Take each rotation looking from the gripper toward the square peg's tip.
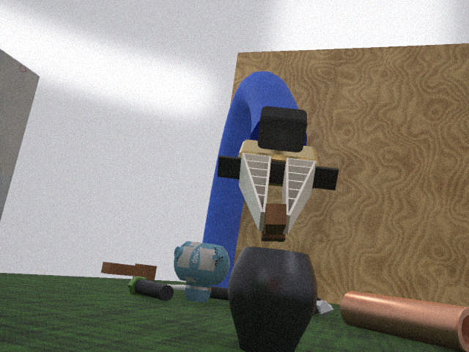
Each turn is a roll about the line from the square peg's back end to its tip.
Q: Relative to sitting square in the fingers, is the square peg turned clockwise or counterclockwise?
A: clockwise

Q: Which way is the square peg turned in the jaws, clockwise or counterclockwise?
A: clockwise
